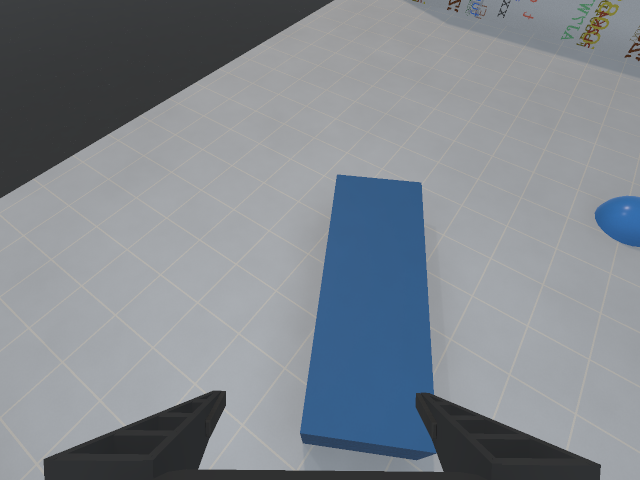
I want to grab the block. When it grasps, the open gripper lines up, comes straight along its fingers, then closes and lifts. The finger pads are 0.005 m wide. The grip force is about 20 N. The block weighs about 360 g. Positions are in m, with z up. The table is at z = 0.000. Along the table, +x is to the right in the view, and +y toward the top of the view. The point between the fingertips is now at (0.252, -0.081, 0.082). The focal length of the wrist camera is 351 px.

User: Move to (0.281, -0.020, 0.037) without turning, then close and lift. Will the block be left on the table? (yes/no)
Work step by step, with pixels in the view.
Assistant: Open fingertips: (311, 299) and (432, 301)
Their height above the table: 0.037 m
Way in: clear.
The fingers overlap it by 0.005 m from their tips.
Width at the pads: 0.061 m
Once gripped, the pads press on it about 10° from head-on.
Weight: about 360 g
Center of mass: (370, 294)
The pads can hold that.
Answer: no
